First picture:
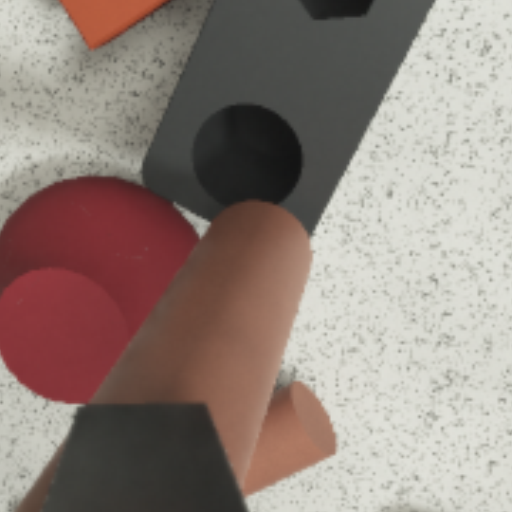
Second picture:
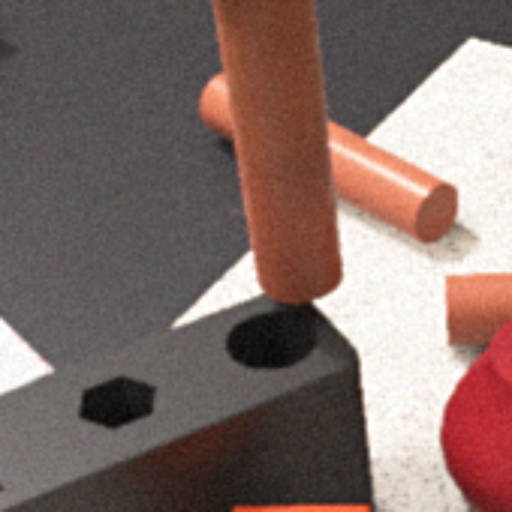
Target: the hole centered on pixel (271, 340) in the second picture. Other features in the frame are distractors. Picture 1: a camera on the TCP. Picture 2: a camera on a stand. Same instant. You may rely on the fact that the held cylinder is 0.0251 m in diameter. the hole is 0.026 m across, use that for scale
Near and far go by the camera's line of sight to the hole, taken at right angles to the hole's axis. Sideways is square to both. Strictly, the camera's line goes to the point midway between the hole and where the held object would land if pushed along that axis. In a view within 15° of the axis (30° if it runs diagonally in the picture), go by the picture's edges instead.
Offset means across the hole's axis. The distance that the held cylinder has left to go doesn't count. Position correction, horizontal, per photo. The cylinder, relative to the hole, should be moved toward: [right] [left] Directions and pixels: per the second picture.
Left

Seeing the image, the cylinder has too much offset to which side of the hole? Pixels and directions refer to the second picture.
The right

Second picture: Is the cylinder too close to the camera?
No.

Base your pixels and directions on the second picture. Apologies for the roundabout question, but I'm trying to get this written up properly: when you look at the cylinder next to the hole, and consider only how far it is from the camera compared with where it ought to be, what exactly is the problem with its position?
It's too far from the camera

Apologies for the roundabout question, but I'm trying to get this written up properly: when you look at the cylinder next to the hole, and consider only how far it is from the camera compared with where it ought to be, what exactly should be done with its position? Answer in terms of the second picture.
Move it closer to the camera
